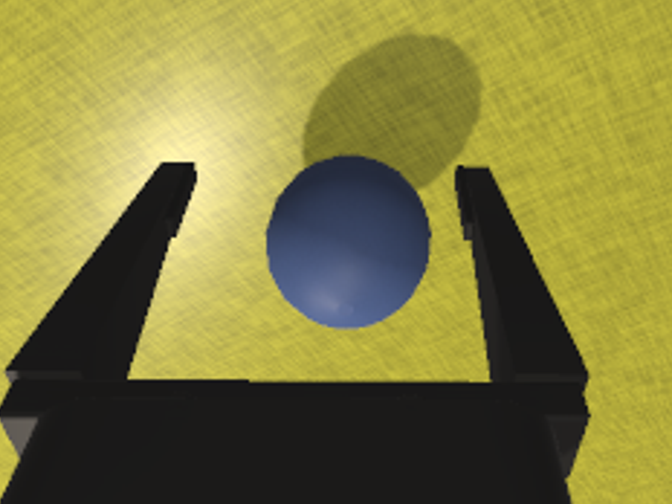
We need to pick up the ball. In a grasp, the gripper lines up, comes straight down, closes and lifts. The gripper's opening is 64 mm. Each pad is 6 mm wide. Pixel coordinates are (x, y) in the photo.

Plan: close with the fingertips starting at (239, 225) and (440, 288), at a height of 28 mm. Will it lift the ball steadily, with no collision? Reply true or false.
true
